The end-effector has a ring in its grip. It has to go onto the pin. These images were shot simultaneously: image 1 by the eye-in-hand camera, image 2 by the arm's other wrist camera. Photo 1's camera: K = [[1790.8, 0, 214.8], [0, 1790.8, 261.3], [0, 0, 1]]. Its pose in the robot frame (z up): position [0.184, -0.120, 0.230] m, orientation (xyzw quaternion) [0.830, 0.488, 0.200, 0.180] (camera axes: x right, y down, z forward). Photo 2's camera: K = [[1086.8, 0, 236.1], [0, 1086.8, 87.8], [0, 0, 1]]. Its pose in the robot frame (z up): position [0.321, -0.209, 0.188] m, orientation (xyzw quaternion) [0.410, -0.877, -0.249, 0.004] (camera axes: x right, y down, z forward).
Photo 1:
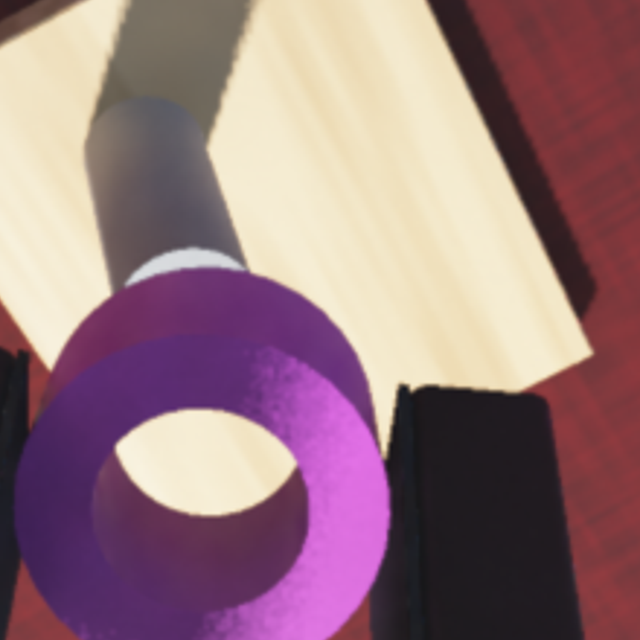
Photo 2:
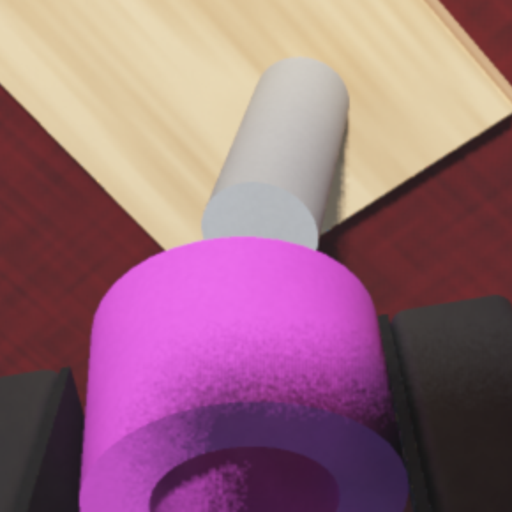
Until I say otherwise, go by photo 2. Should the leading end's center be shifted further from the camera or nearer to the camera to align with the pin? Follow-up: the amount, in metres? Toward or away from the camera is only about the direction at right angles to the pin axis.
0.0004 m further

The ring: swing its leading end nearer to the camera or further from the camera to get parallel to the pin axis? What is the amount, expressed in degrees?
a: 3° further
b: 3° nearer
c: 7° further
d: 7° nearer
c

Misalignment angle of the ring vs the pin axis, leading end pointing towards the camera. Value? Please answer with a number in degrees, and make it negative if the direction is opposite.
+7

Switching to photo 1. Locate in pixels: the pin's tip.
[188, 312]

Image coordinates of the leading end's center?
[208, 425]

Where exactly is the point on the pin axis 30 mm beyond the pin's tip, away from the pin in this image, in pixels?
[238, 491]

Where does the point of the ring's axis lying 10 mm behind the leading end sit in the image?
[204, 467]

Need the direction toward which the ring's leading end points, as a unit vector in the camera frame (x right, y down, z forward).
[0.03, -0.27, 0.96]

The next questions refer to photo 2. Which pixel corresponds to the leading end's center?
[235, 335]

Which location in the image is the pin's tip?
[259, 233]

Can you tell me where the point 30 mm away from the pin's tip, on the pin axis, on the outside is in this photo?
[204, 401]

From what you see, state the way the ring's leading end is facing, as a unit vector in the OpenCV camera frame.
[-0.05, -0.61, 0.79]

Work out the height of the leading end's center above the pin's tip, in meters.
0.0199

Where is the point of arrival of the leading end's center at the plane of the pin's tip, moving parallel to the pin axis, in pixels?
[267, 232]

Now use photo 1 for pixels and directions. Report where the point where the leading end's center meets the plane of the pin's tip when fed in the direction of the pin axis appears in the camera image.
[178, 312]

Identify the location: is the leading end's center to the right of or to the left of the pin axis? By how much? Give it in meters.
0.0010 m left

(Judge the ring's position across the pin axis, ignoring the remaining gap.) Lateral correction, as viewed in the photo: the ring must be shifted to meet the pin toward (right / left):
Right
